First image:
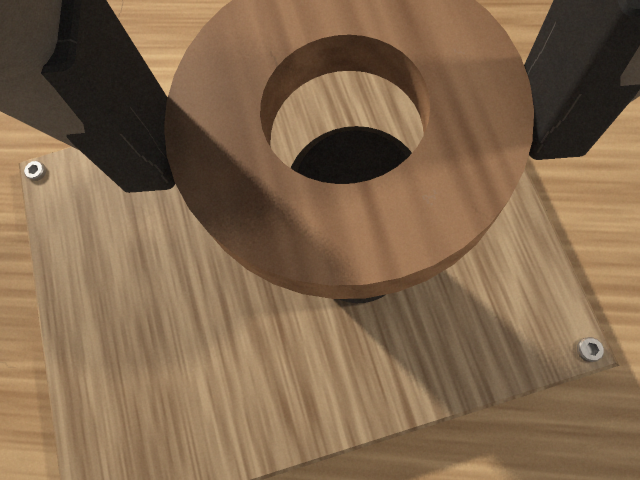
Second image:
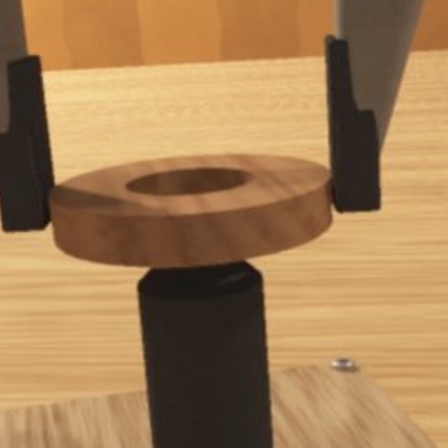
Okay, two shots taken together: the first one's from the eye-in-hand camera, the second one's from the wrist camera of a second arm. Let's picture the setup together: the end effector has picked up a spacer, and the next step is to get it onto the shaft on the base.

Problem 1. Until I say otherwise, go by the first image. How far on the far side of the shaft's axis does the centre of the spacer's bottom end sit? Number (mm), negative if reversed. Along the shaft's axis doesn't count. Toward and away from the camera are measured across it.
5
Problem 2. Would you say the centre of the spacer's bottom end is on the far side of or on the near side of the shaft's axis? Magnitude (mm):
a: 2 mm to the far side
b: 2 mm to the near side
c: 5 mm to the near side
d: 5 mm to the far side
d
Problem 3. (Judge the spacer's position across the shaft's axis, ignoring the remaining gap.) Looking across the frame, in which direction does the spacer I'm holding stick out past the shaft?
To the left.
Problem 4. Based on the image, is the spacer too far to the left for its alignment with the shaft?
Yes
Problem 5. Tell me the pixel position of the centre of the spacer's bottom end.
(346, 136)
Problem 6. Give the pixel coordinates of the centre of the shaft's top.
(354, 183)
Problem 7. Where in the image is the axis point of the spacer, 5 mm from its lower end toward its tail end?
(345, 121)
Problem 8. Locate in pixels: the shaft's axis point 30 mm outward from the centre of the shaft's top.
(349, 87)
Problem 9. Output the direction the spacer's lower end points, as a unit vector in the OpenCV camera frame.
[0.08, 0.30, 0.95]
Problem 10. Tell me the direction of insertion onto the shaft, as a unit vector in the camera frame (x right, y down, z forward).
[0.08, 0.30, 0.95]
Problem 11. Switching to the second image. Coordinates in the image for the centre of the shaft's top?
(199, 270)
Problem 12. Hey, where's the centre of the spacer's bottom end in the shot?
(193, 227)
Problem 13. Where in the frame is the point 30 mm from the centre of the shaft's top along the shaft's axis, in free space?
(187, 120)
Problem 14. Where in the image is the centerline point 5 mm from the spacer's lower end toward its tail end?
(191, 203)
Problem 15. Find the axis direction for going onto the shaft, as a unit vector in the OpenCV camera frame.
[0.07, 0.96, 0.28]
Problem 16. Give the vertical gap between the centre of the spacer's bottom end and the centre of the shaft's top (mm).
8 mm
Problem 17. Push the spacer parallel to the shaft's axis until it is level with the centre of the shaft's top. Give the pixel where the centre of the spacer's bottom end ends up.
(196, 263)
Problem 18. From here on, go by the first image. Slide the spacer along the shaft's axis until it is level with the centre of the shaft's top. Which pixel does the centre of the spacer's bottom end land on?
(347, 156)
